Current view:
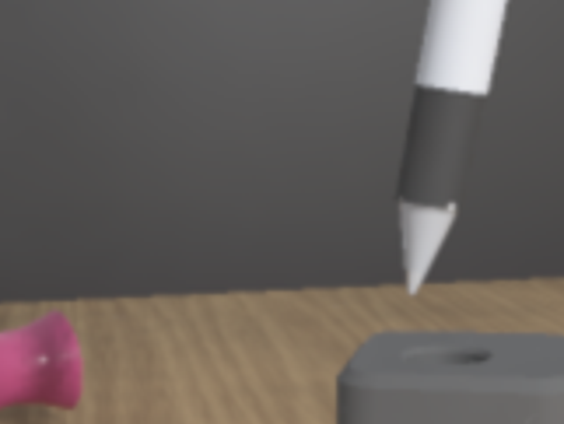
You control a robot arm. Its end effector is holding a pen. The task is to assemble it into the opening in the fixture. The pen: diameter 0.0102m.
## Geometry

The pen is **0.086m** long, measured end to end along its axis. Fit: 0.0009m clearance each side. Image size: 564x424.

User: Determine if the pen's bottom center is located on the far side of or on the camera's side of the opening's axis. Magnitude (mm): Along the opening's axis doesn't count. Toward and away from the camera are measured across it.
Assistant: Can't tell exactly from this view: probably between 3 mm to the far side and 14 mm to the far side. A closer look or another angle would help.
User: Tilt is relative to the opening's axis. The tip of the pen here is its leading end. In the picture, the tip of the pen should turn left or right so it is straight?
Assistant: right
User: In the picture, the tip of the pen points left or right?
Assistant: left
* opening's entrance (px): (446, 354)
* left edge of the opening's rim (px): (405, 354)
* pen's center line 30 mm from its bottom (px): (452, 82)
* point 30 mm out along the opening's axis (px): (456, 140)
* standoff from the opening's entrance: 8 mm
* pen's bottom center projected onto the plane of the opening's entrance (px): (409, 344)
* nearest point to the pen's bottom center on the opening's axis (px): (448, 301)
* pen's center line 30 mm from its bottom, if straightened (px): (419, 80)
